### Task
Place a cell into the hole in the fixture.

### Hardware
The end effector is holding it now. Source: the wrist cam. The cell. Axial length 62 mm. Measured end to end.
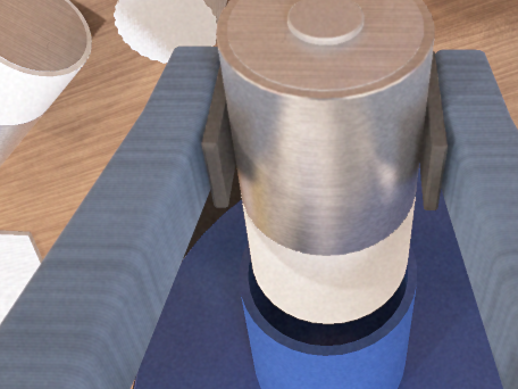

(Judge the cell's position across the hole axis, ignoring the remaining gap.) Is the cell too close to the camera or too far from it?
Too close

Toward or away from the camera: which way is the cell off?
Toward the camera
